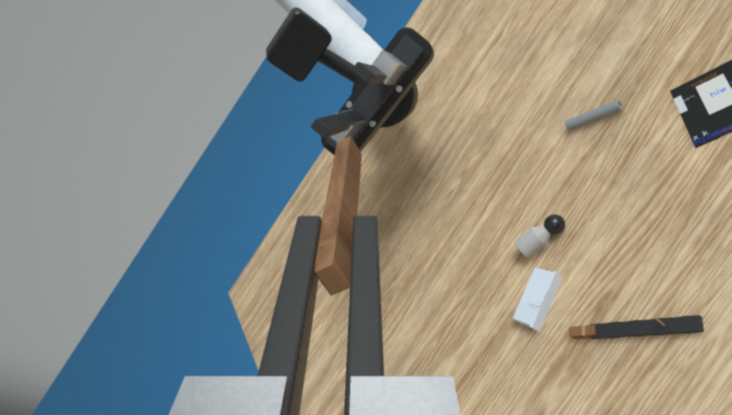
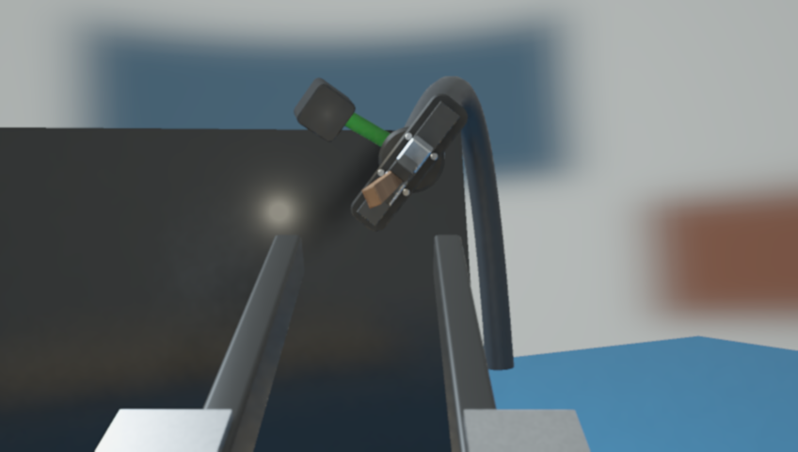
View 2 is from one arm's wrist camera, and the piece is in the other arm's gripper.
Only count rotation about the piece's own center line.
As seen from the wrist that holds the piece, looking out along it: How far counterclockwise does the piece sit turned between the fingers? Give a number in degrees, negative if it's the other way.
29
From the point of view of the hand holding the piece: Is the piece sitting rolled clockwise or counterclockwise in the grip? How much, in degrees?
29° counterclockwise
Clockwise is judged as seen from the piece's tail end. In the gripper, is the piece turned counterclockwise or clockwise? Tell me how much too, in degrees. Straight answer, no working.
29° counterclockwise
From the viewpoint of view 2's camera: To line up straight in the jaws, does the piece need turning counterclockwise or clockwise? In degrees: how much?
29° counterclockwise
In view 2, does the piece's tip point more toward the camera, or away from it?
toward
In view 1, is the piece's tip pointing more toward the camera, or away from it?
away
